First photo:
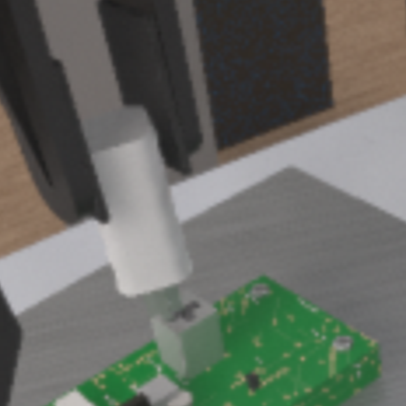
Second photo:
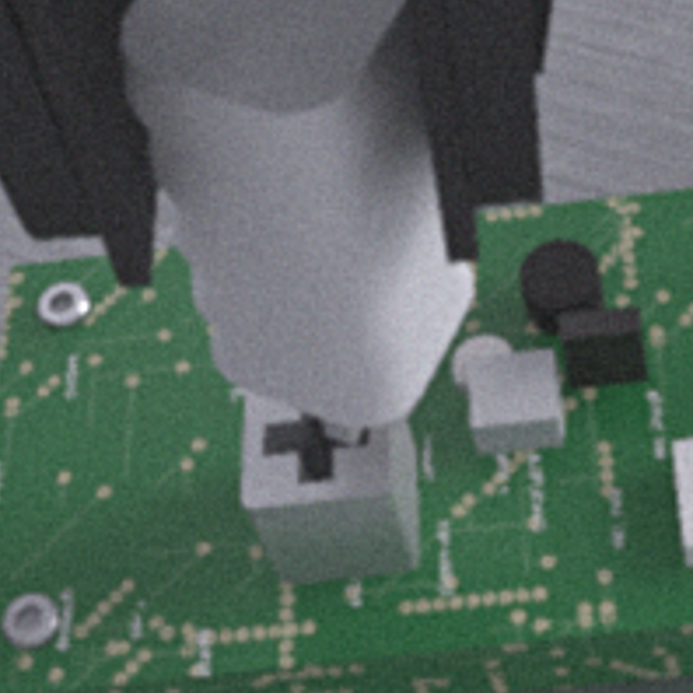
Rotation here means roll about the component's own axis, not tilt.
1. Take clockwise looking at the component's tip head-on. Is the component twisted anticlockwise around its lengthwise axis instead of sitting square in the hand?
Yes
